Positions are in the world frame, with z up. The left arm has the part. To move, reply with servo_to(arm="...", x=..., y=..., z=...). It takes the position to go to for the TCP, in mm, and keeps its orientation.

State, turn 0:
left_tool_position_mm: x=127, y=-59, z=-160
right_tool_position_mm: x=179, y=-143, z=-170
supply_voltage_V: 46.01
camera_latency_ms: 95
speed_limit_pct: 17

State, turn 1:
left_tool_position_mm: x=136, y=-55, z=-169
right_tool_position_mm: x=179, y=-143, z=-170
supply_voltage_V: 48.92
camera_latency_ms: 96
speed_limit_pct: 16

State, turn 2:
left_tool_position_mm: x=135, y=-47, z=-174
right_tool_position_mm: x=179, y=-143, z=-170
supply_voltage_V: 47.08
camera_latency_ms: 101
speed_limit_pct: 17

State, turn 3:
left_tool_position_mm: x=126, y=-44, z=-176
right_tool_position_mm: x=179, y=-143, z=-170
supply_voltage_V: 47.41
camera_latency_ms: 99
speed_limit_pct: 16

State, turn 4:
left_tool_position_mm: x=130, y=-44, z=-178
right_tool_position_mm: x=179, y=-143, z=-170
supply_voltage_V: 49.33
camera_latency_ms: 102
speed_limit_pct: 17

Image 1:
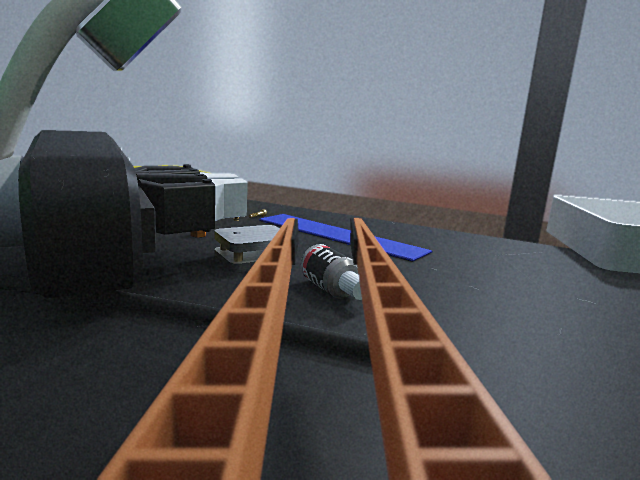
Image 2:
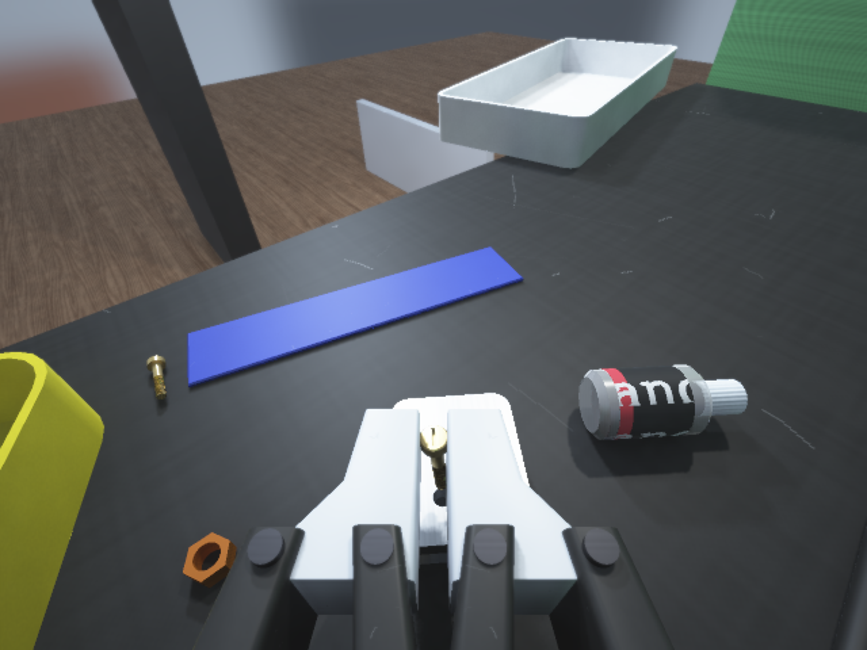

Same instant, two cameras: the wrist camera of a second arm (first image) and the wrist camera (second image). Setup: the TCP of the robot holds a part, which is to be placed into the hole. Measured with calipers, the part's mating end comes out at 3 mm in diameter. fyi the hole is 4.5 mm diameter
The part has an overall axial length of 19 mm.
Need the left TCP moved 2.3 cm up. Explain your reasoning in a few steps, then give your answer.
Now at x=130, y=-44, z=-178
Move by x=0, y=0, z=23
x: 130 + 0 = 130
y: -44 + 0 = -44
z: -178 + 23 = -155
=> servo_to(arm="left", x=130, y=-44, z=-155)
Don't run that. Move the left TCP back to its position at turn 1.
servo_to(arm="left", x=136, y=-55, z=-169)
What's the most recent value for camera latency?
102 ms
